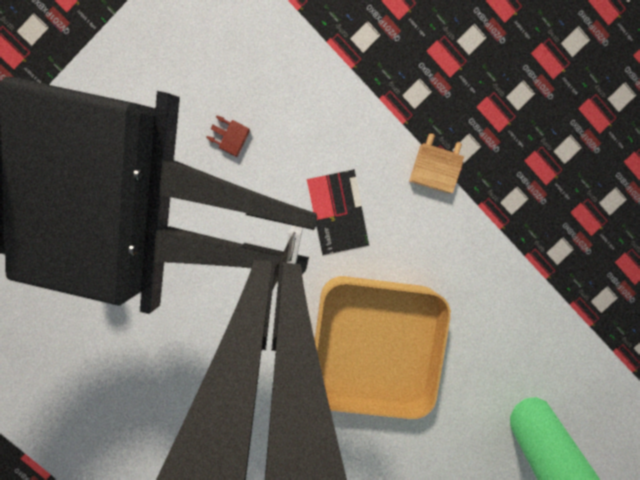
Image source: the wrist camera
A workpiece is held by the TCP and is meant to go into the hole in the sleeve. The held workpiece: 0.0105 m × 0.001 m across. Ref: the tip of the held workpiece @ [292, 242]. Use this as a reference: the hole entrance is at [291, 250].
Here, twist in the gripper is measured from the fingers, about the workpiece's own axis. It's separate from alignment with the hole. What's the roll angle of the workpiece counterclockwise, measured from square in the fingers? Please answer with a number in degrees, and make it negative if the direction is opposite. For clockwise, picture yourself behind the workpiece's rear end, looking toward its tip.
-3

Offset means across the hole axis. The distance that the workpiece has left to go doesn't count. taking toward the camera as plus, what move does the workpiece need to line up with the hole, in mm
-5.3 mm

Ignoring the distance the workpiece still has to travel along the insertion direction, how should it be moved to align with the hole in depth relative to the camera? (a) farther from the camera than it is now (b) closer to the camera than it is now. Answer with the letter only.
a

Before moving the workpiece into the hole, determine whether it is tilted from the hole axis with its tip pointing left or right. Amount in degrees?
Right, 5°

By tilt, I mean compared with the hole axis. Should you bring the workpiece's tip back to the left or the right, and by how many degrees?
The left, 5°

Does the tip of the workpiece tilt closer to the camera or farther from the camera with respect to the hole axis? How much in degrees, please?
Closer, 18°

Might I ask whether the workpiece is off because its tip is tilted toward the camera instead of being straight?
Yes

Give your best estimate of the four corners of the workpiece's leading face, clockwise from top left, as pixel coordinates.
[293, 231], [296, 231], [292, 253], [290, 253]

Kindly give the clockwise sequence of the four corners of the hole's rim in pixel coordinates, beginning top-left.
[291, 237], [296, 238], [291, 263], [286, 262]

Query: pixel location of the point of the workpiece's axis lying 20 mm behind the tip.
[278, 270]

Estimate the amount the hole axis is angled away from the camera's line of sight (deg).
17°

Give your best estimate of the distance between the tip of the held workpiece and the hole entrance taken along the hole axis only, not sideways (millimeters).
6.2 mm

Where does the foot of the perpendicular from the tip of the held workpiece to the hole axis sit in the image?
[290, 255]

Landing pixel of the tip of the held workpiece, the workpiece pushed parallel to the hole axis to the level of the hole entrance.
[294, 238]

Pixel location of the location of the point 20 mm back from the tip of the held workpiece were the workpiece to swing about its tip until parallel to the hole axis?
[287, 257]
